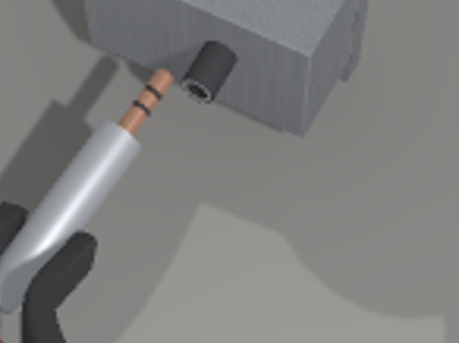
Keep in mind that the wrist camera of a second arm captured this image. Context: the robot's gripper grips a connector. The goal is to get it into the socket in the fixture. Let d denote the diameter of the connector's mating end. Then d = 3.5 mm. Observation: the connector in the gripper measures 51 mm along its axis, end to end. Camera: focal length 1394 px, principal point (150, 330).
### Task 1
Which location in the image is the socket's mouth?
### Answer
(196, 91)
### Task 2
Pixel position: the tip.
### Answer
(167, 73)
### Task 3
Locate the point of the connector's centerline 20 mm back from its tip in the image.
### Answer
(101, 162)
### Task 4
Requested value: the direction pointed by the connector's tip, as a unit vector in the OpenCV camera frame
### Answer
[0.57, -0.80, 0.18]
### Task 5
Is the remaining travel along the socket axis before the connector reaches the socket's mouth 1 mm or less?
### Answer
Yes
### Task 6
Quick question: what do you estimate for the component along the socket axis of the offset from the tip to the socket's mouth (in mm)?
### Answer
0.3
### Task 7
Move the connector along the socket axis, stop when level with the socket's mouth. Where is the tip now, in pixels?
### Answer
(168, 71)
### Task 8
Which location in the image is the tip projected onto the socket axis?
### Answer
(195, 92)
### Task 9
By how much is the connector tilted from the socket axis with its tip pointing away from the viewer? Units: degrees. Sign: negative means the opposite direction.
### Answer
-7.8
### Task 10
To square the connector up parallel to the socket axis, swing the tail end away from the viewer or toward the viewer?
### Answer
Toward
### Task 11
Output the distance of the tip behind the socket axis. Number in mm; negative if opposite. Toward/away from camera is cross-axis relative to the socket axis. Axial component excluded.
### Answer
-0.4
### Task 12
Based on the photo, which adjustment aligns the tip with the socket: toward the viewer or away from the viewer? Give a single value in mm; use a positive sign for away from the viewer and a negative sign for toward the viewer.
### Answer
0.4
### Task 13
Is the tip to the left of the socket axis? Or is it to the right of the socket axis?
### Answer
Left
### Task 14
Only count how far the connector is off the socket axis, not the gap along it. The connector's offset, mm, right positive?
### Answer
-5.9 mm
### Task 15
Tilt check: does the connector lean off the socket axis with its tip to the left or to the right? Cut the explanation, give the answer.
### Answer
Right
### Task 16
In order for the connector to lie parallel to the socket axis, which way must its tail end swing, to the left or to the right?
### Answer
Right
